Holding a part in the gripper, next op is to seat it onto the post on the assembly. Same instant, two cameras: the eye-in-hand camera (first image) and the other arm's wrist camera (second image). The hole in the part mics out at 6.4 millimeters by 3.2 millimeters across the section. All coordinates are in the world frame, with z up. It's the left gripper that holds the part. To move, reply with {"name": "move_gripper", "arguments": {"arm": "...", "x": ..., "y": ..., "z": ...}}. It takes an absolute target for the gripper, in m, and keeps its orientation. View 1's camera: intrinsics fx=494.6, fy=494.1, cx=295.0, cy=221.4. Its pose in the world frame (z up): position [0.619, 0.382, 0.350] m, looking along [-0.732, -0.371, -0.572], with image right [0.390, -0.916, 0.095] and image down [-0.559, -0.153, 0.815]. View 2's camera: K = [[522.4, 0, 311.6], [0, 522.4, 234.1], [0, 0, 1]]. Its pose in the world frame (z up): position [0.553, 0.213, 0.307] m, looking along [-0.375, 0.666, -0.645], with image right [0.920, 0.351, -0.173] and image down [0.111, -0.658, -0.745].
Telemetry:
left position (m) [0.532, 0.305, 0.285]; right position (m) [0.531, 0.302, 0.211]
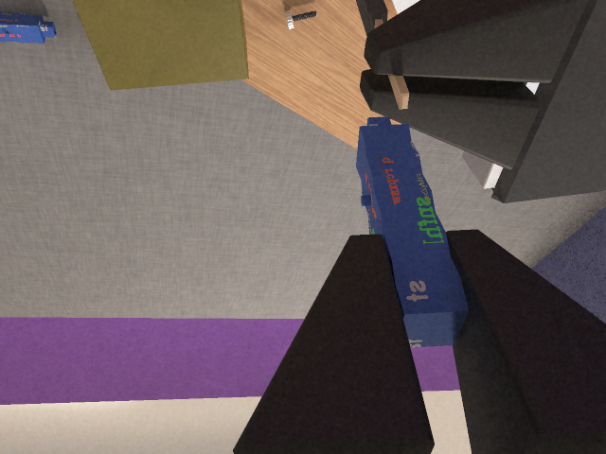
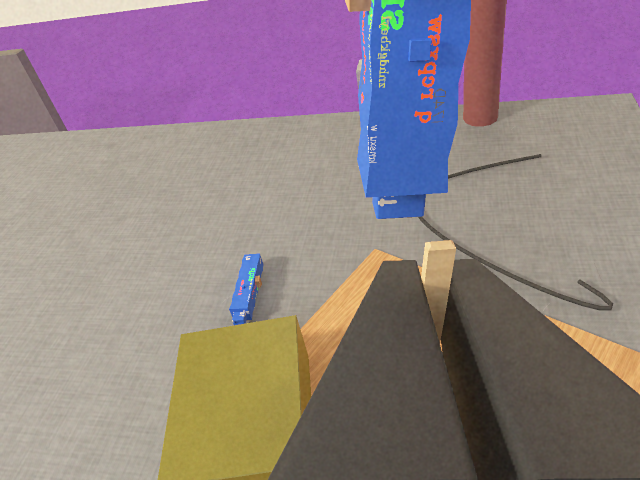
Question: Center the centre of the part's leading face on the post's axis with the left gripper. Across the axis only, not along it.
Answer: {"name": "move_gripper", "arguments": {"arm": "left", "x": 0.543, "y": 0.300, "z": 0.284}}
